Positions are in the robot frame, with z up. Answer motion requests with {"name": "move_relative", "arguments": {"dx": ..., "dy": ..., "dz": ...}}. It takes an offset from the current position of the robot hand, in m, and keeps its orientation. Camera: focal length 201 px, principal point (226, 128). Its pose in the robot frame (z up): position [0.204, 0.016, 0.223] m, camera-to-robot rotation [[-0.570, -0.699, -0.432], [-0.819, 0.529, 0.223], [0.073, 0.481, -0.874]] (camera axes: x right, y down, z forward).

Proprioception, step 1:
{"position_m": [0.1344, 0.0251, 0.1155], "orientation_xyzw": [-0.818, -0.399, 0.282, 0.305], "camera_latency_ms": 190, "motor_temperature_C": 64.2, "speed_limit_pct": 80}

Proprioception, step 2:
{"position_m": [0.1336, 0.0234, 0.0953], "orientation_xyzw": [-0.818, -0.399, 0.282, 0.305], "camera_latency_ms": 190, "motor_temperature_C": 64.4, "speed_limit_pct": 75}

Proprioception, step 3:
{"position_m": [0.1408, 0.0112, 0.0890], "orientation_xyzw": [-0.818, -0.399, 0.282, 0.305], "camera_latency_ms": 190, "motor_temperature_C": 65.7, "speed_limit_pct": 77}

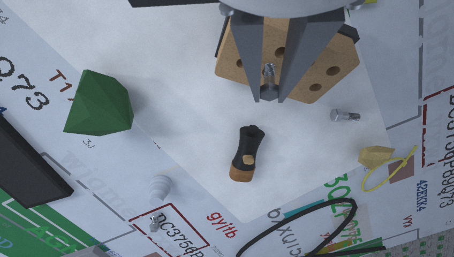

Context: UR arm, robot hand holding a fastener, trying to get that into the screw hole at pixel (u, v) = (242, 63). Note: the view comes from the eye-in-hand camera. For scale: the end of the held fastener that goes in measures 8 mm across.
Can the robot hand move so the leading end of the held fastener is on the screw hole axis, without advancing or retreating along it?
{"name": "move_relative", "arguments": {"dx": 0.0119, "dy": 0.0157, "dz": -0.0034}}
